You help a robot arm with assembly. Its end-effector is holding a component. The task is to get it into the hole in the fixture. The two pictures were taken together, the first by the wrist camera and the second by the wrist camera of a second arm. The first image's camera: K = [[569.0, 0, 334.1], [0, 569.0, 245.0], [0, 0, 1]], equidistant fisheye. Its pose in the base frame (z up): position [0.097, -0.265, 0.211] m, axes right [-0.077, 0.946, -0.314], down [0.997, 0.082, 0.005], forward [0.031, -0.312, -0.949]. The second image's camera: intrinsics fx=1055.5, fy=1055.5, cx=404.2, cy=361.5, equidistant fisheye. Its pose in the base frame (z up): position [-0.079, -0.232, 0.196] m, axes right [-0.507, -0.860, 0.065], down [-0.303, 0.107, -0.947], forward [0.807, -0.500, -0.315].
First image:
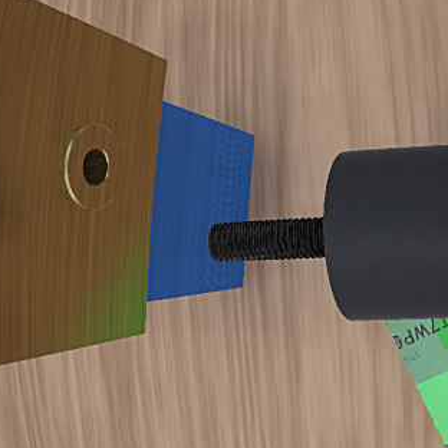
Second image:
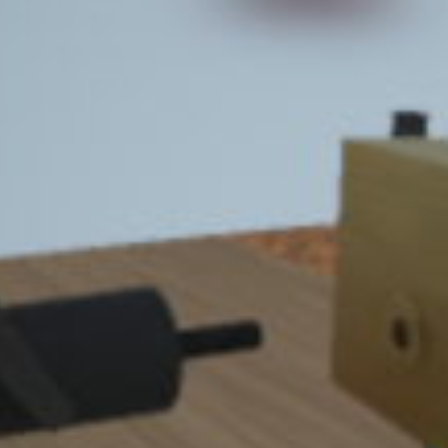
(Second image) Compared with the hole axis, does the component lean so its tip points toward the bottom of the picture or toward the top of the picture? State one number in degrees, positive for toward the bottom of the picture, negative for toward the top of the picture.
-2

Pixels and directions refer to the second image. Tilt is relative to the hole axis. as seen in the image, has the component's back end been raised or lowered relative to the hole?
it's been lowered.

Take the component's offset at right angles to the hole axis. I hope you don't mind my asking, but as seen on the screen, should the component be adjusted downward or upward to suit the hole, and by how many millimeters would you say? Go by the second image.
Downward, 3 mm

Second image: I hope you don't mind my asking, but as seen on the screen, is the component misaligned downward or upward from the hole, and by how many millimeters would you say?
Upward, 3 mm

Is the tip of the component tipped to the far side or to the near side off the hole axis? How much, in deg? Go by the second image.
Far side, 7°

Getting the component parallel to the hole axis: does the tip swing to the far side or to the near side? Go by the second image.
Near side

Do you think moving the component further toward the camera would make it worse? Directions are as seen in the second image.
No
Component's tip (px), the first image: (216, 242)
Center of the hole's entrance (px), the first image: (96, 167)
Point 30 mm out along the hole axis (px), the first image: (246, 170)
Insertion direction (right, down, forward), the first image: [-0.95, -0.08, 0.31]
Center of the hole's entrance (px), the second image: (400, 335)
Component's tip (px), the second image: (256, 334)
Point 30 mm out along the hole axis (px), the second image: (257, 351)
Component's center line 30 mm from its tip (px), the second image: (112, 355)
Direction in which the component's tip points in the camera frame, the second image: [0.79, -0.14, 0.60]
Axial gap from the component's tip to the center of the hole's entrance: 26 mm
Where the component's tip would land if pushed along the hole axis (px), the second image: (372, 322)
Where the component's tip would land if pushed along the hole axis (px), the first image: (93, 230)

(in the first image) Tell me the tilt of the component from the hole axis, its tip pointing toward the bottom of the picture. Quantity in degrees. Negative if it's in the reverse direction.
7

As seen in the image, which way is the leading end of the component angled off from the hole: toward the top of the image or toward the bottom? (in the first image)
bottom
